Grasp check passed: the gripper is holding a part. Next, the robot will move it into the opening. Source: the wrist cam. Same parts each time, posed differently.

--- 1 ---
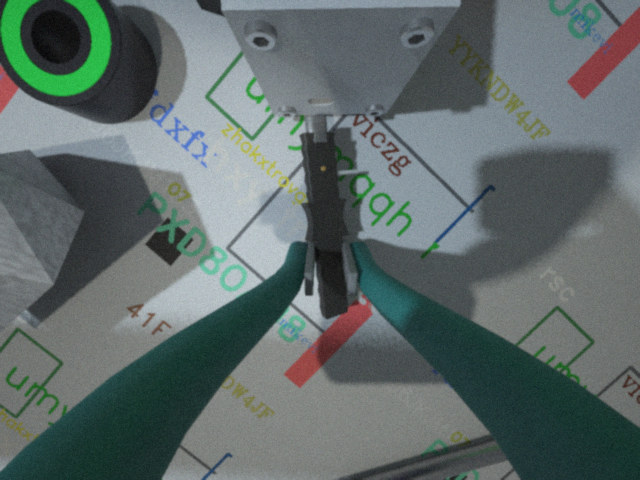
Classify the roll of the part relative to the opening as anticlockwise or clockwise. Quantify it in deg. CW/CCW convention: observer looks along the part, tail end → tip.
26 deg clockwise
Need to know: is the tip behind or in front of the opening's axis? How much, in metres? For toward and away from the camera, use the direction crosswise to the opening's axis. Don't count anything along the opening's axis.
0.0008 m in front
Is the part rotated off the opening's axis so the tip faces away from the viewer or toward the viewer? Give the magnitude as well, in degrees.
5 deg toward
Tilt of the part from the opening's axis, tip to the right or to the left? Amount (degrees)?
5 deg left

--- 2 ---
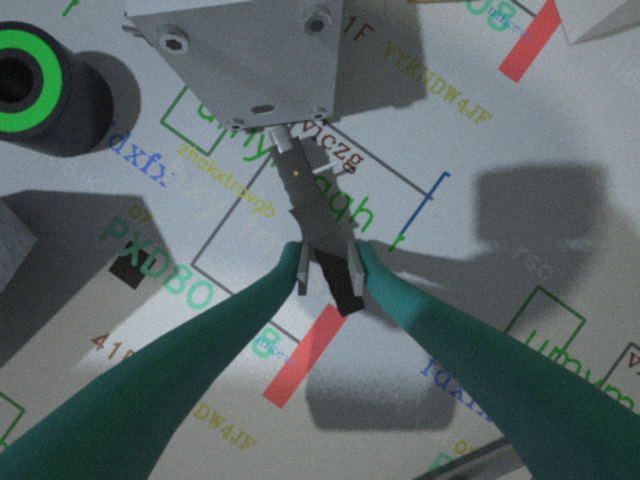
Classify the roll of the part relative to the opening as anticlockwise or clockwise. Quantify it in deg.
0 deg
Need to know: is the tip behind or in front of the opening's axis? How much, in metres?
0.0005 m behind
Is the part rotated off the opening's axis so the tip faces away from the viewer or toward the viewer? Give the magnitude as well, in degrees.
3 deg toward
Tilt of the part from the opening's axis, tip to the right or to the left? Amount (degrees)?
16 deg left

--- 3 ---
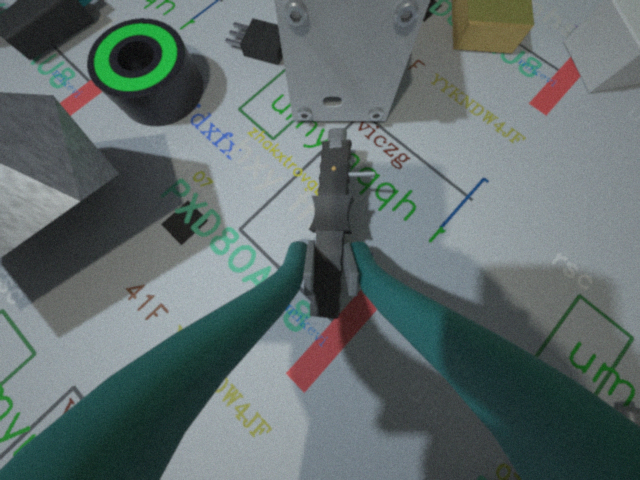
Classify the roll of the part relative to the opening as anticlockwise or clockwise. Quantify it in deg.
13 deg anticlockwise
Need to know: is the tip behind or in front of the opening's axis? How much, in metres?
0.0007 m in front
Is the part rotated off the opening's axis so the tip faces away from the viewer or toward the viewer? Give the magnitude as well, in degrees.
3 deg toward
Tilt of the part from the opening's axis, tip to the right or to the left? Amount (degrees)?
4 deg right

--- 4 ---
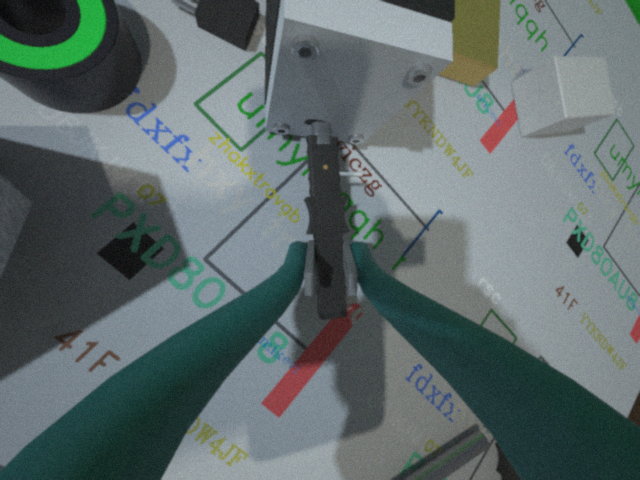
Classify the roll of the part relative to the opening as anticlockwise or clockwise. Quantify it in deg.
0 deg
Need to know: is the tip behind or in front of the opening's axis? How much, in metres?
0.0001 m behind
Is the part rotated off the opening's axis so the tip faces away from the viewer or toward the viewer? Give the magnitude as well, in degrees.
1 deg toward
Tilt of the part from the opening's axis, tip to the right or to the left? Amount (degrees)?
4 deg left

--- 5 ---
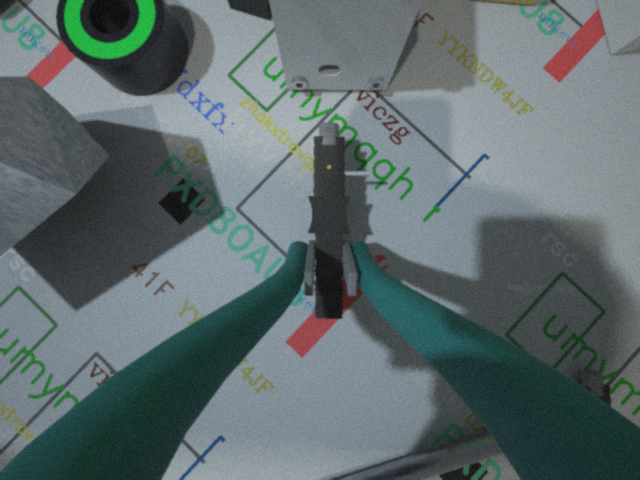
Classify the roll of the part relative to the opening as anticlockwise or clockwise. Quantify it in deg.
0 deg
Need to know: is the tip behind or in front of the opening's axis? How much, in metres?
0.0000 m
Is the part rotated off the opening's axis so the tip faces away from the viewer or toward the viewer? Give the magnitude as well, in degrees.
0 deg
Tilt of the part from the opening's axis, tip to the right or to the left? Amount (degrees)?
0 deg

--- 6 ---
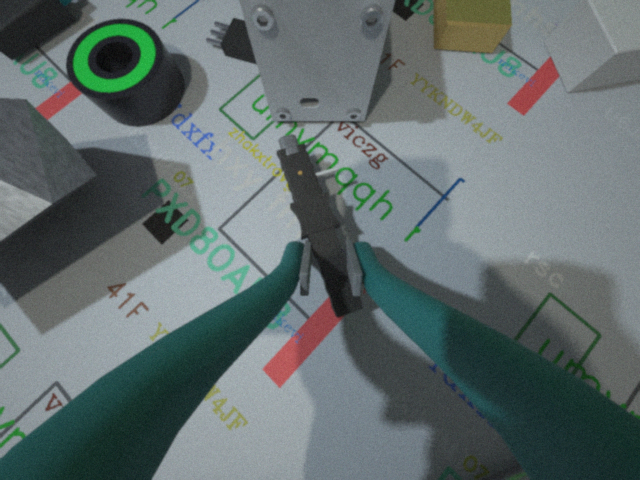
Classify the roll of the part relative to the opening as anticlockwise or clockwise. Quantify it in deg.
5 deg clockwise
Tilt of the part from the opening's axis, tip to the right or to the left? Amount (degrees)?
20 deg left

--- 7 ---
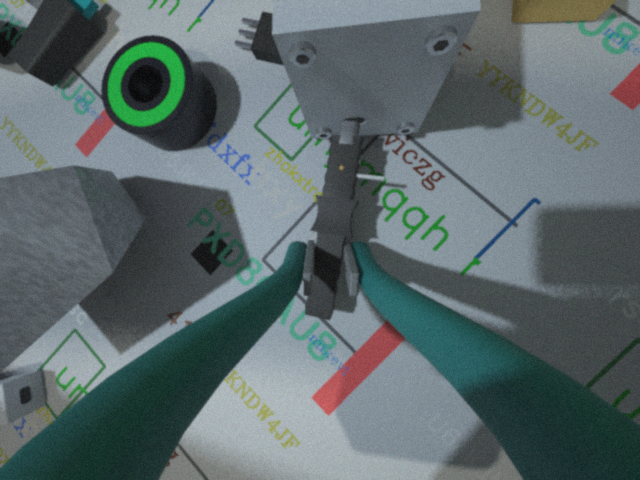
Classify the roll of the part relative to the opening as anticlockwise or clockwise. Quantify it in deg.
5 deg anticlockwise
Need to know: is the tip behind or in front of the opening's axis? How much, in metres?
0.0002 m in front
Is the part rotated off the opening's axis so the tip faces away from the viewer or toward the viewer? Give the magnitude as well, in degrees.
4 deg toward
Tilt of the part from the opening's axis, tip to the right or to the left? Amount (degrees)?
9 deg right

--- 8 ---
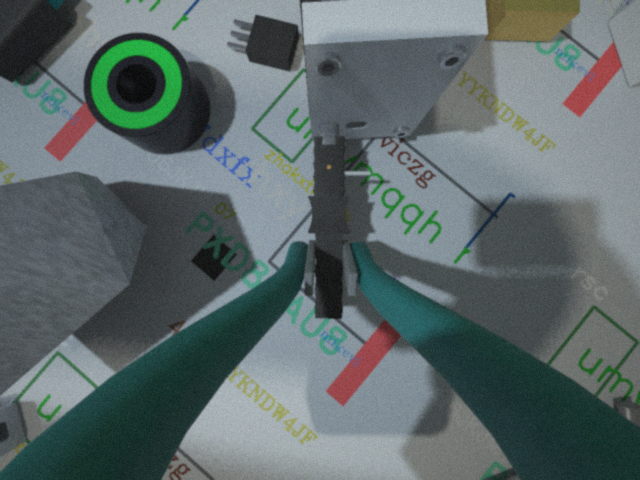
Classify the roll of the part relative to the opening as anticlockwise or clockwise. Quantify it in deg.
2 deg anticlockwise
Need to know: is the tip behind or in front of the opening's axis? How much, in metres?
0.0030 m in front
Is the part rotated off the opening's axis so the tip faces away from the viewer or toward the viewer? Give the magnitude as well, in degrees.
1 deg away
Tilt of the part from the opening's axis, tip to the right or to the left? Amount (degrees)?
3 deg right
